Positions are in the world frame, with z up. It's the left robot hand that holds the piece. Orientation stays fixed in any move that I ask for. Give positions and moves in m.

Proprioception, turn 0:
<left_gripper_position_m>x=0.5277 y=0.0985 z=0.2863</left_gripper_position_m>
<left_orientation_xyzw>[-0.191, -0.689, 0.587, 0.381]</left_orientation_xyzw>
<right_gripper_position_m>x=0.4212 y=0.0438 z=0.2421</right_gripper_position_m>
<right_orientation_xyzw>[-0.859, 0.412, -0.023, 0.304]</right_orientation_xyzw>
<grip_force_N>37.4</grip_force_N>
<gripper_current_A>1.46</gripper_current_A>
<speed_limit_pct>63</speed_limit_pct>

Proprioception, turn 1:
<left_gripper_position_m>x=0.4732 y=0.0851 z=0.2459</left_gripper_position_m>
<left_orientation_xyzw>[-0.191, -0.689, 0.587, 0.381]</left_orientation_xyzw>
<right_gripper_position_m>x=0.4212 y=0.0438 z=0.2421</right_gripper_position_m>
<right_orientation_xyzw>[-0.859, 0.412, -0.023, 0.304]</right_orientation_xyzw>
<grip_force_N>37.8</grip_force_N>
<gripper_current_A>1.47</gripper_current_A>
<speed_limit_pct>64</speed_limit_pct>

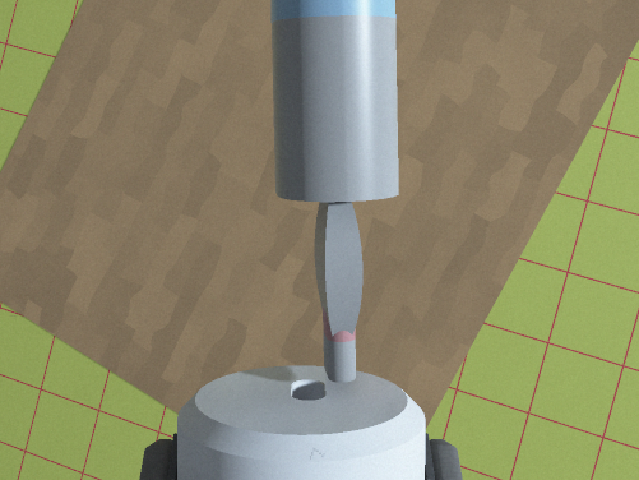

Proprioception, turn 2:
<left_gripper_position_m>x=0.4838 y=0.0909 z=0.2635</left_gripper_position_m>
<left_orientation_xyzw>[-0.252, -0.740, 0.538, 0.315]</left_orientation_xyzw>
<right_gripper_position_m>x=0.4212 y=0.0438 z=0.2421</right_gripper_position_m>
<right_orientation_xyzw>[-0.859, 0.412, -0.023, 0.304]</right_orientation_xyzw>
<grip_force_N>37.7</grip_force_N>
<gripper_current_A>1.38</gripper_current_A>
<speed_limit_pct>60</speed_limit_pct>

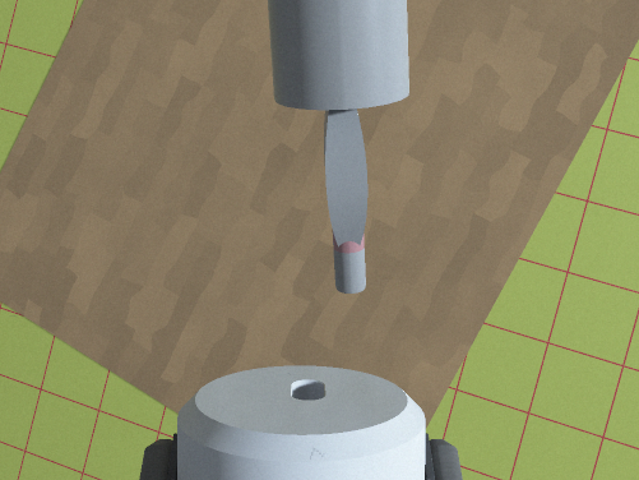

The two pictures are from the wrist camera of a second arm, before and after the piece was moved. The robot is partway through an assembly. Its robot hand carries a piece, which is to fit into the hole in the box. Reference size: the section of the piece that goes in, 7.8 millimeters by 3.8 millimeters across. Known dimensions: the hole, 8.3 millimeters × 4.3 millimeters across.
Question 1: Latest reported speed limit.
60%
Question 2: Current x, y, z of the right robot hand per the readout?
x=0.4212 y=0.0438 z=0.2421
